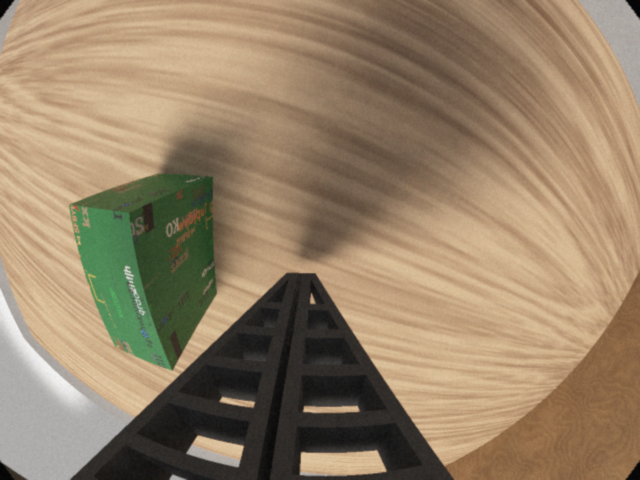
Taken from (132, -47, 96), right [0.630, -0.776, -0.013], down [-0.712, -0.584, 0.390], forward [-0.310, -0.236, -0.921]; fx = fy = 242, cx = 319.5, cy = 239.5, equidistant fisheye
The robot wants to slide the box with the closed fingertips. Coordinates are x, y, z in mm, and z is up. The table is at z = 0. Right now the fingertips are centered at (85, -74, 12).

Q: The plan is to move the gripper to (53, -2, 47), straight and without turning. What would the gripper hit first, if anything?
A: The box

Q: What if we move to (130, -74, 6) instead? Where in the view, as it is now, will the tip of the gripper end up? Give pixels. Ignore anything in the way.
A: (373, 193)

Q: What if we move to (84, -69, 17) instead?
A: (287, 282)

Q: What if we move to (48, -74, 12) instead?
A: (256, 326)
